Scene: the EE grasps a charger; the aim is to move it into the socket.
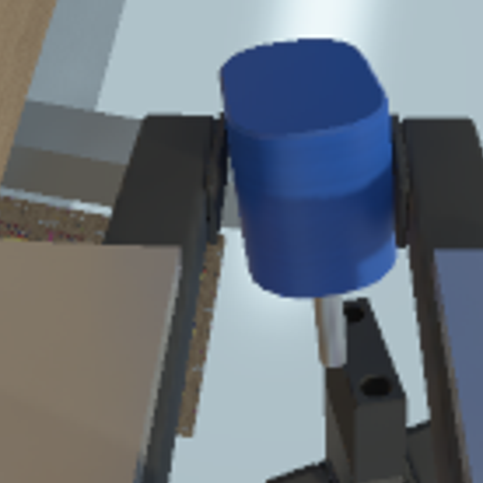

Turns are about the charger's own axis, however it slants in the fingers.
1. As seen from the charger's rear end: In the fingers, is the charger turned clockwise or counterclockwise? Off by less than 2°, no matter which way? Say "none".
Counterclockwise

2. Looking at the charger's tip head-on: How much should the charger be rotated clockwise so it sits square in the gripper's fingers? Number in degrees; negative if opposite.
-9

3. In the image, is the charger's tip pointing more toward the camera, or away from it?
Away
